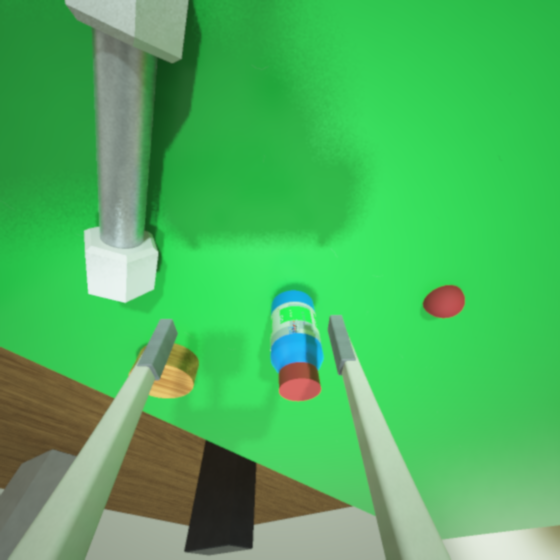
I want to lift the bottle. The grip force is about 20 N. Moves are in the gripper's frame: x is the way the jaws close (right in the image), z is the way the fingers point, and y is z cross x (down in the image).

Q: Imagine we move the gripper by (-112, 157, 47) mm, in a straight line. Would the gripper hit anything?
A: Yes

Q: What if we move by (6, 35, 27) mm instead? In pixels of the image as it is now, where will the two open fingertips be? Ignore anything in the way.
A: (208, 332) and (324, 329)

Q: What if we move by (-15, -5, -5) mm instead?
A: (142, 327) and (303, 324)
